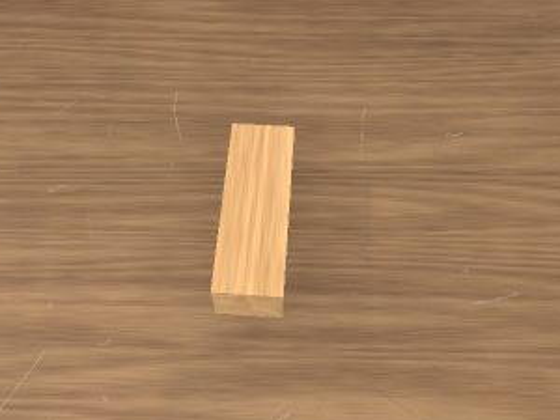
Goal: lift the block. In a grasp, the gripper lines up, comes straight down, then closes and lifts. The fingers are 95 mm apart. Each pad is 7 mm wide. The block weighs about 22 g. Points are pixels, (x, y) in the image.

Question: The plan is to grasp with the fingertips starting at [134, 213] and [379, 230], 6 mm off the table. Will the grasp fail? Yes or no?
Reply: No
